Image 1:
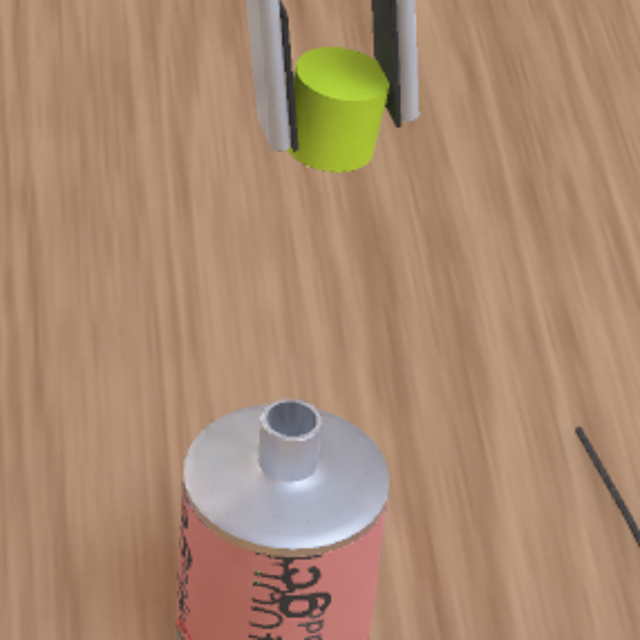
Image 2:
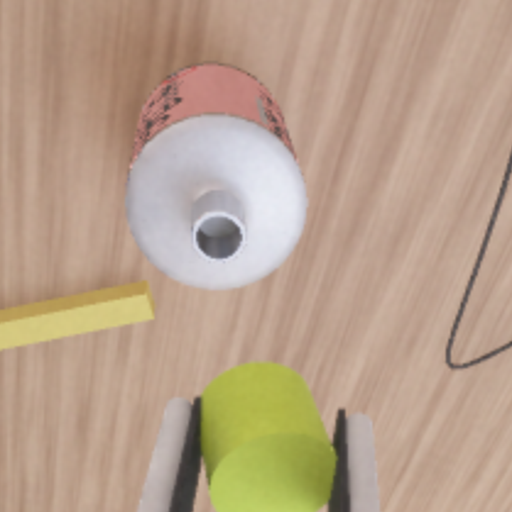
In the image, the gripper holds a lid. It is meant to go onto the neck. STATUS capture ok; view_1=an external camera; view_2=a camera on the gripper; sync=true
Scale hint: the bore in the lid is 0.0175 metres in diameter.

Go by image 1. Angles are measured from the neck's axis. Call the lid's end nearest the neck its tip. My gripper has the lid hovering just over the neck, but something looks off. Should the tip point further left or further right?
Further right.

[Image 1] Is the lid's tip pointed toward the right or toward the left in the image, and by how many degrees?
Toward the left, 6°

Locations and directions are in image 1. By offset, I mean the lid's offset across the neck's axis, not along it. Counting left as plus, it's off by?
-2 mm

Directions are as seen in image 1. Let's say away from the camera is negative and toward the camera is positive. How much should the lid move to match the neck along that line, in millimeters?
+5 mm
